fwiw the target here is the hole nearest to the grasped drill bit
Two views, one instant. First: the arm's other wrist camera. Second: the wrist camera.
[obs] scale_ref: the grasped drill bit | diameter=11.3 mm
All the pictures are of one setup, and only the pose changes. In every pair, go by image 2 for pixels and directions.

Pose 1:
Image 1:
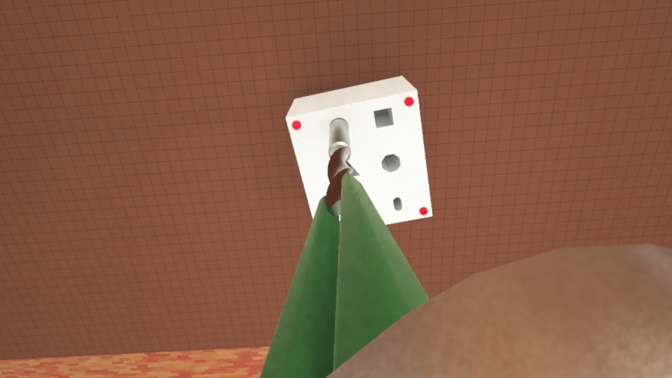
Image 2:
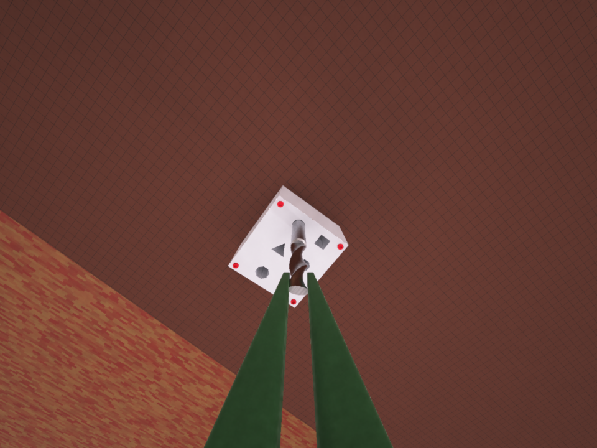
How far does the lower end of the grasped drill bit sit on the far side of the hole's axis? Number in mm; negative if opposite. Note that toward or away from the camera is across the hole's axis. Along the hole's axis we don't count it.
0.0

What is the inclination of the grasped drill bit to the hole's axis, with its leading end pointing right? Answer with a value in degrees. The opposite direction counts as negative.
0.0

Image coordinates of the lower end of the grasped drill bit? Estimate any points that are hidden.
(298, 225)

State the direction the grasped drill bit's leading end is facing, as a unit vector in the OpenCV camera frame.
[0.00, -0.30, 0.95]

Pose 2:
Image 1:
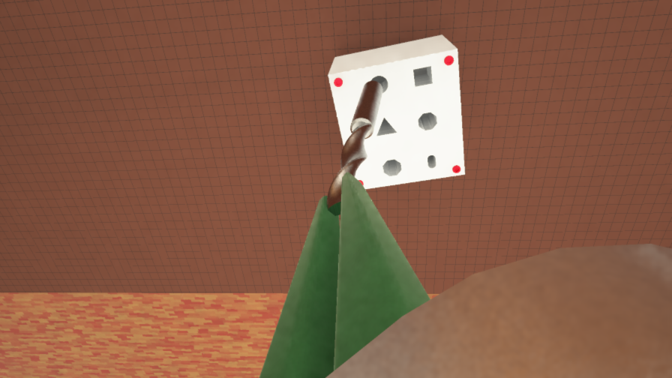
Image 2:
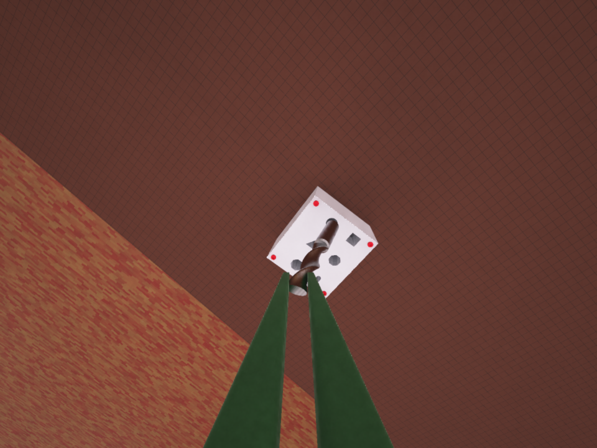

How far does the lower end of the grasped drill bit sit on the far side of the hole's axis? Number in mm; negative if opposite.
-5.7

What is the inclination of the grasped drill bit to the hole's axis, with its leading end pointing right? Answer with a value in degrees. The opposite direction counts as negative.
10.8

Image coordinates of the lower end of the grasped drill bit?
(332, 226)

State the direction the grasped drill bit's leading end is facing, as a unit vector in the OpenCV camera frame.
[0.30, -0.30, 0.90]

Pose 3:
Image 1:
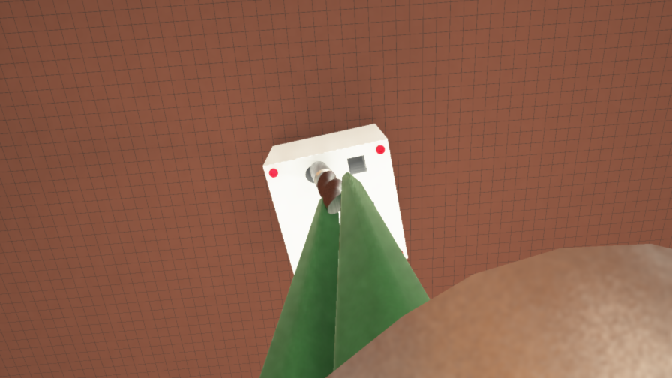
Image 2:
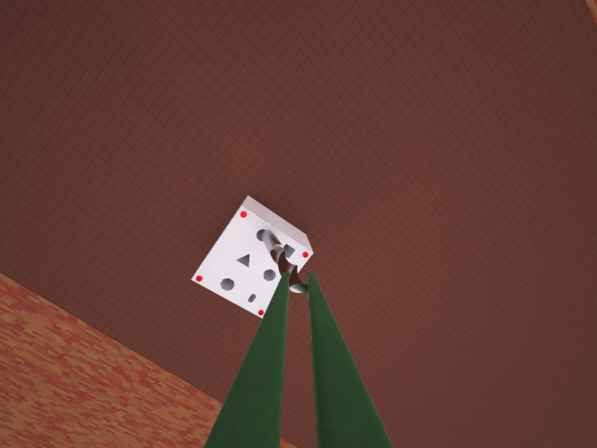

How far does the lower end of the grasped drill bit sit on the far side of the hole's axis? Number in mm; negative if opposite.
-0.8

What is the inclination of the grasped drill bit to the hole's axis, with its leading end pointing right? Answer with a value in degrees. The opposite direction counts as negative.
-9.8

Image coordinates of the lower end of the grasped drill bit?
(267, 235)

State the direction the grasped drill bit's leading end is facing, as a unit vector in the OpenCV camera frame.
[-0.28, -0.21, 0.94]

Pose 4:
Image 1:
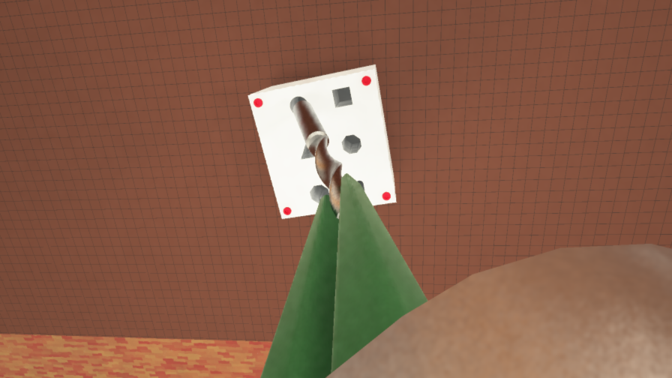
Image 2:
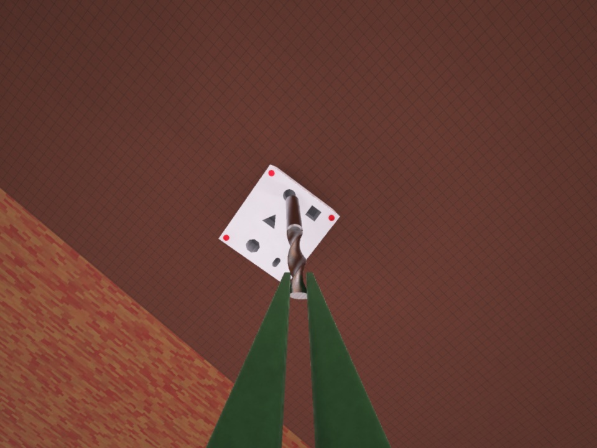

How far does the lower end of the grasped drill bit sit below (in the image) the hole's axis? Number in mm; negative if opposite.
3.4

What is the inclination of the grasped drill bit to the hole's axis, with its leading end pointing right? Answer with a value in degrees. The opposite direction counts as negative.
-4.5

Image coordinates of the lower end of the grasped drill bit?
(292, 200)

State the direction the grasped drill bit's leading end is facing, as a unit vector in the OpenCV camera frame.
[-0.06, -0.54, 0.84]

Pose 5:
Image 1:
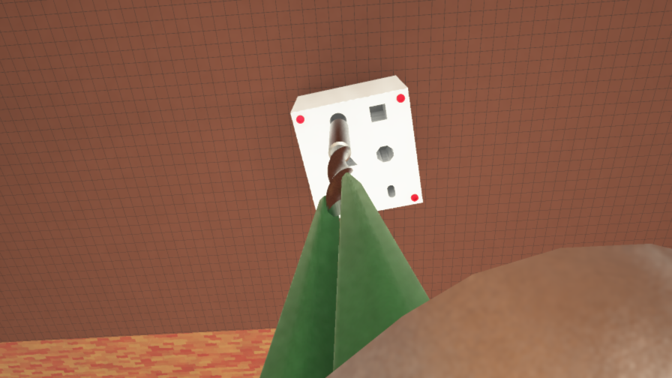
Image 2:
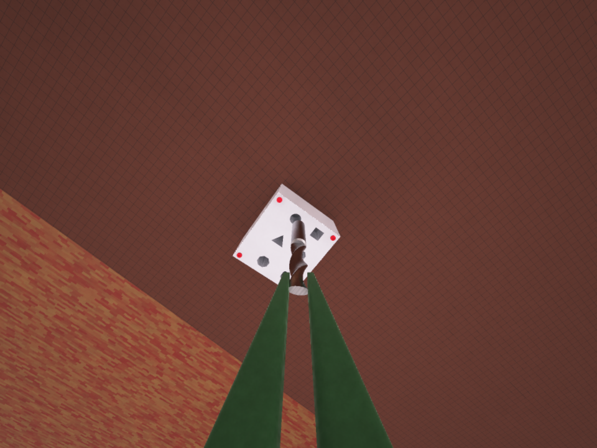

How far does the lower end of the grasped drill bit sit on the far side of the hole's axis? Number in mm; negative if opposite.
-2.3

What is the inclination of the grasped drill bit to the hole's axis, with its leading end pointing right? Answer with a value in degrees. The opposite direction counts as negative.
0.0

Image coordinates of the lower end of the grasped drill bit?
(298, 225)

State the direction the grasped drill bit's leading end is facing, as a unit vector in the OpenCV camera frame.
[0.00, -0.30, 0.95]

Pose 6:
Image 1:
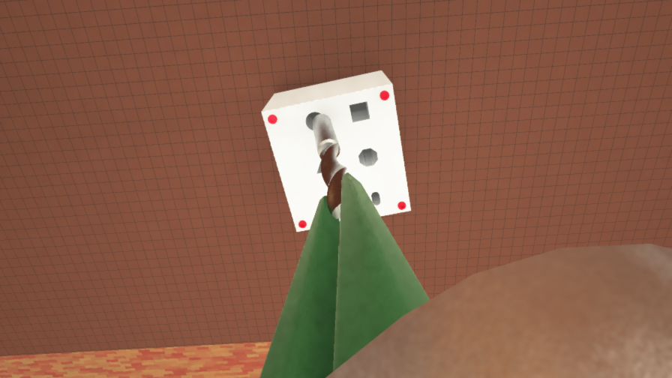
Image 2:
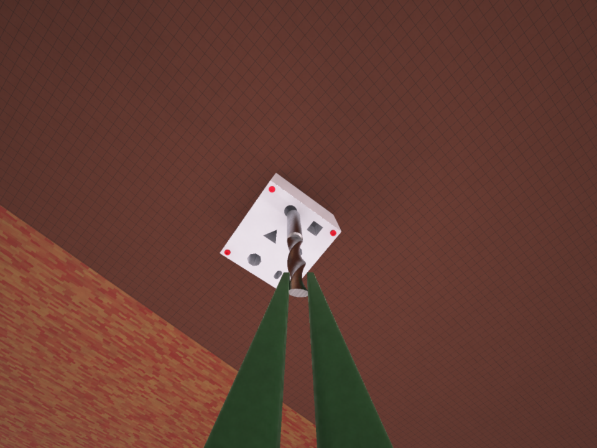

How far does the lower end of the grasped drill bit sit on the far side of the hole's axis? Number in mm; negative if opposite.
2.7

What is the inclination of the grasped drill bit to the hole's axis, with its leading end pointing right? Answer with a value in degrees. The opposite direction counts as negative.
-3.1

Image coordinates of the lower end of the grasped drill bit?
(293, 215)

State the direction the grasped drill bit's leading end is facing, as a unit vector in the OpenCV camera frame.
[-0.04, -0.41, 0.91]
